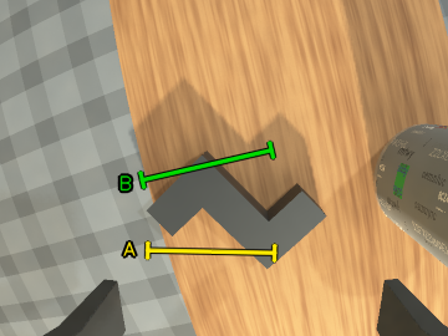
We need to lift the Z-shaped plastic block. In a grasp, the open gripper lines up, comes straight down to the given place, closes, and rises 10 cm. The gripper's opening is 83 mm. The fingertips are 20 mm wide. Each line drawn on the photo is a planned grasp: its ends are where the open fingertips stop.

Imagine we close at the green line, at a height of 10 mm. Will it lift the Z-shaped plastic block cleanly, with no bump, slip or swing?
No
